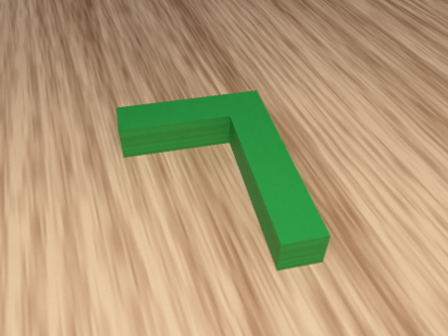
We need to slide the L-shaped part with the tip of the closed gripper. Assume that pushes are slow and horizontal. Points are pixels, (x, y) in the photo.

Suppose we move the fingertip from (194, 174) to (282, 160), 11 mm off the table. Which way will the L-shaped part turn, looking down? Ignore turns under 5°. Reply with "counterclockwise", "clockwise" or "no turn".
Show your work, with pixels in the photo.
In the photo, it goes mostly right.
The center of mass is at (230, 151).
The push's line passes below the center of mass.
Pushing right, below the center of mass, turns it counterclockwise.
Answer: counterclockwise
